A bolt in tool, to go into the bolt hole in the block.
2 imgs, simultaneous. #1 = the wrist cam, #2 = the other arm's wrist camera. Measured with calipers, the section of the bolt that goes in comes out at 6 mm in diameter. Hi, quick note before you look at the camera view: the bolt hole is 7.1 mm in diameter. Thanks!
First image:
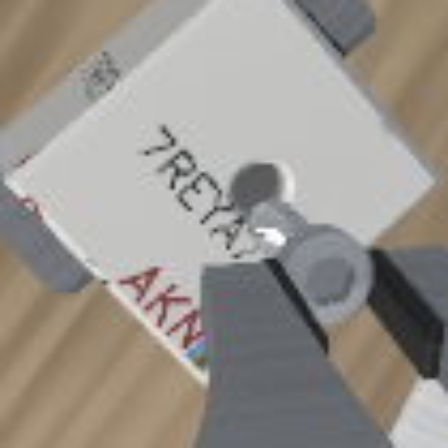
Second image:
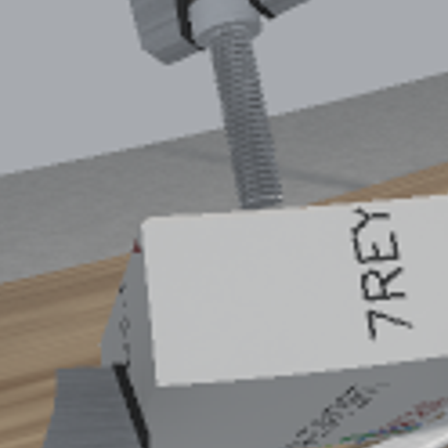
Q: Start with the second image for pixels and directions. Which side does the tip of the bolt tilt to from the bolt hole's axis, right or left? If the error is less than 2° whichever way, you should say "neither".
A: neither
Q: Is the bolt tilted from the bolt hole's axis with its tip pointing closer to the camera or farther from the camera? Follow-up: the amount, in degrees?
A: Farther, 11°
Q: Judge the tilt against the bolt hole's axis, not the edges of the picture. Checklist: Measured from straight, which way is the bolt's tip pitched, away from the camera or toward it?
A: The tip is pitched 11° away from the camera.
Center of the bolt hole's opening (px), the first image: (261, 191)
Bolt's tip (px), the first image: (271, 223)
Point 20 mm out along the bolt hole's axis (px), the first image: (305, 253)
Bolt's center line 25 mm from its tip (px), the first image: (321, 272)
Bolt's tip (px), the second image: (262, 203)
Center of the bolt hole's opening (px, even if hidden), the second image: (263, 281)
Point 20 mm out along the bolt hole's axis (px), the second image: (240, 138)
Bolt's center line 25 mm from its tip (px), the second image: (226, 24)
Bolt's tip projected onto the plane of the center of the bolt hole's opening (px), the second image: (273, 278)
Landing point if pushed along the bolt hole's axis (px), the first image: (250, 193)
